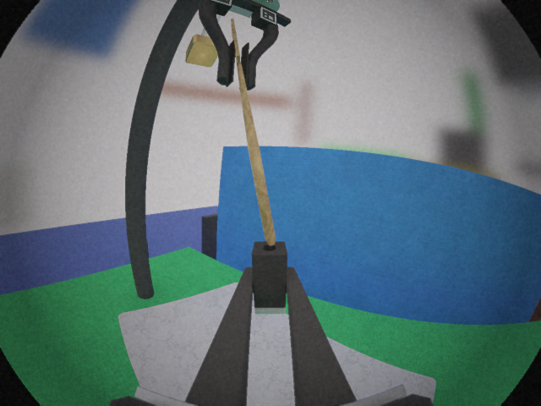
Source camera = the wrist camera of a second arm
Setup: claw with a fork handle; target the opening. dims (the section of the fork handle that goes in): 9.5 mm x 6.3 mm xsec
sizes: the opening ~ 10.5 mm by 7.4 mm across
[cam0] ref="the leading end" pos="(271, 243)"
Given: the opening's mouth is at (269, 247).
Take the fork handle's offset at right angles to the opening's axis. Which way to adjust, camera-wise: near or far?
Near.

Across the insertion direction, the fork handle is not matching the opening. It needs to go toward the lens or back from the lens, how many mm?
Toward the lens, 4 mm.

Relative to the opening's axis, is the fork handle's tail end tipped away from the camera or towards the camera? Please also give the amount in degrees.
0 deg

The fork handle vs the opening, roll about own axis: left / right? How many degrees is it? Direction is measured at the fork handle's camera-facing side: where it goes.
Unclear from this view: somewhere between 6 deg left and 24 deg right. A closer look or another angle would help.

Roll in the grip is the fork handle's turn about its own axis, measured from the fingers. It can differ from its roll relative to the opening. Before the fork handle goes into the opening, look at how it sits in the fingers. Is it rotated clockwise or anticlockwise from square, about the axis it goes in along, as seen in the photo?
It's rotated clockwise from square.
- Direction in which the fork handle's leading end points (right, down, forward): [0.18, 0.97, 0.14]
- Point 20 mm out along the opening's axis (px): (269, 214)
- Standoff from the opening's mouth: 1 mm
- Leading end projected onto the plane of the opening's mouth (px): (271, 245)
